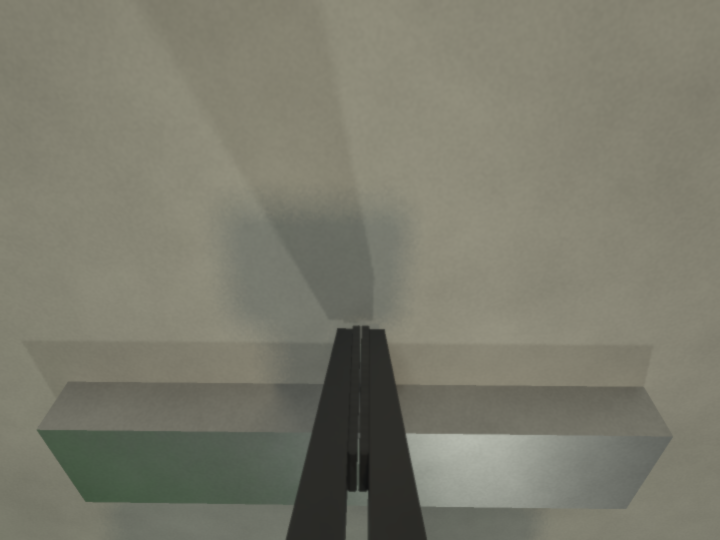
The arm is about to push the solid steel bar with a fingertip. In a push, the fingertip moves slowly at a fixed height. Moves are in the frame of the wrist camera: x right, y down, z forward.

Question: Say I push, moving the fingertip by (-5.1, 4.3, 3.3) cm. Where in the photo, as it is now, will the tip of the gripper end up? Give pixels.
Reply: (191, 472)

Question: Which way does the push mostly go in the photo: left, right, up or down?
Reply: left

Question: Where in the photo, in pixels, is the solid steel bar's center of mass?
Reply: (353, 446)

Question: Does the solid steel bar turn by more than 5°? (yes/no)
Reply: yes

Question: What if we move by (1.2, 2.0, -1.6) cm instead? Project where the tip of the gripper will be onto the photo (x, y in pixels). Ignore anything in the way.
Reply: (423, 458)
